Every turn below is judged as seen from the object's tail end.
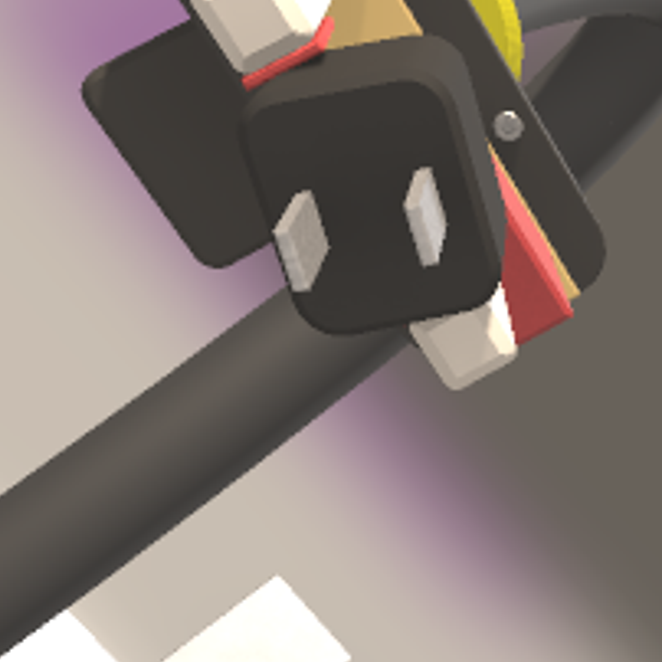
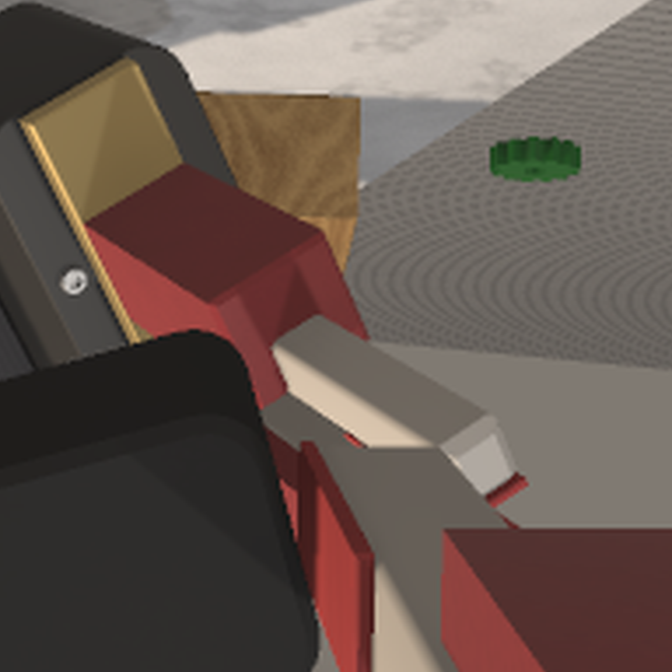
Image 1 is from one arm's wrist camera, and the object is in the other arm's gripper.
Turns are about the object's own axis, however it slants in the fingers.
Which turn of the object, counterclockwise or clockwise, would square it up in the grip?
Clockwise
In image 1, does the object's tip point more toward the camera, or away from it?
Toward
